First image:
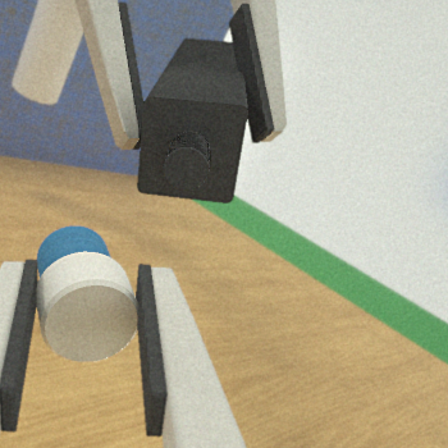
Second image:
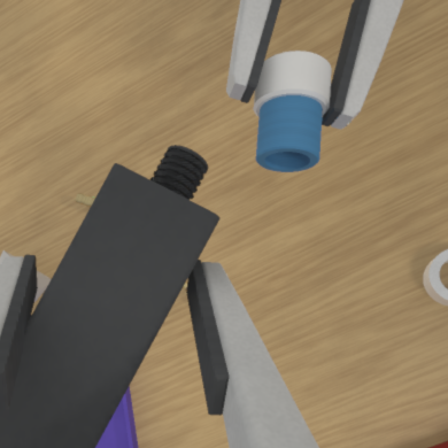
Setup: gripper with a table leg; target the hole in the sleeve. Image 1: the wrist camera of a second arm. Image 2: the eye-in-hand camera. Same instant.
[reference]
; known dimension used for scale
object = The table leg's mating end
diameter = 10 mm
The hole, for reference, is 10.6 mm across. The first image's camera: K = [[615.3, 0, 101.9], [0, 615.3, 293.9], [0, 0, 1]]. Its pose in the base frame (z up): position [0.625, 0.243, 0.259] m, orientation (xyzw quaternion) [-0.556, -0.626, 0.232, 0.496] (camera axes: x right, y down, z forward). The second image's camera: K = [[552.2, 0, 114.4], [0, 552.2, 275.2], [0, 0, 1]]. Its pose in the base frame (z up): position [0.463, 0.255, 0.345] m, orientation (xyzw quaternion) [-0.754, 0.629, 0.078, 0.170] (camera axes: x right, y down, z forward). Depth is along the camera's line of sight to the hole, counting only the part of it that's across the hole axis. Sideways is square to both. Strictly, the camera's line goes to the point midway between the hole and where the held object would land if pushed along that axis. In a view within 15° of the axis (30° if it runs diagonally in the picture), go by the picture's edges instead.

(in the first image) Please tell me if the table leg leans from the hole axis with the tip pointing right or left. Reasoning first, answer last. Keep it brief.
Tip at (185, 169)
50 mm back along its center line: (199, 108)
If it were straight, that would be at (133, 102)
The difference has a component of 57.3 px right
At about 3.66 px/mm, that's 57.3 / 3.66 = 15.7 mm
Its back end leans asin(15.7 / 50) = 18° that way, so its tip points left
Answer: left
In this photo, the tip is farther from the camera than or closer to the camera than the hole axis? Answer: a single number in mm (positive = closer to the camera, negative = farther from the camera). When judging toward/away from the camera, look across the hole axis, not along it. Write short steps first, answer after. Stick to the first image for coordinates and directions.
The first image: tip at (185, 169), hole at (72, 257)
The second image: tip at (188, 157), hole at (287, 161)
Let g be the gap along the axis, d the offset away from the first image's camera, and s the offset to the right in the first image
s ≈ 29.0 mm
In the first image it looks 11.1 mm out along the axis: 0.51 g - 0.84 d + 0.19 s = 11.1
In the second image it looks -0.5 mm out along the axis: 0.92 g + 0.29 d - 0.28 s = -0.5
Solving: g = 8.7 mm, d = -1.4 mm
Answer: 1.4
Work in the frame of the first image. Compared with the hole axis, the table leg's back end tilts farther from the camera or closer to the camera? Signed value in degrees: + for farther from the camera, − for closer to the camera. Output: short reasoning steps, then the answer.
Tip at (185, 169)
50 mm back along its center line: (199, 108)
If it were straight, that would be at (133, 102)
The difference has a component of 32.0 px farther from the camera
At about 3.44 px/mm, that's 32.0 / 3.44 = 9.3 mm
Its back end leans asin(9.3 / 50) = 11° that way, so its tip points closer to the camera
Answer: 11
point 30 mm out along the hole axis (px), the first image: (55, 197)
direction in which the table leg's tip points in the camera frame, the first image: [-0.19, 0.51, -0.84]
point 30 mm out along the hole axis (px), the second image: (278, 283)
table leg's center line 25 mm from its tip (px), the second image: (132, 260)
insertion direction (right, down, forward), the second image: [0.12, -0.97, 0.19]
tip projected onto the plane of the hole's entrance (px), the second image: (192, 120)
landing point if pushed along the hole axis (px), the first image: (198, 186)
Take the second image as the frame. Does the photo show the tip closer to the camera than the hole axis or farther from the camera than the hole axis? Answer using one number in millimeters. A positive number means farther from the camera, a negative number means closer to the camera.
-19.4
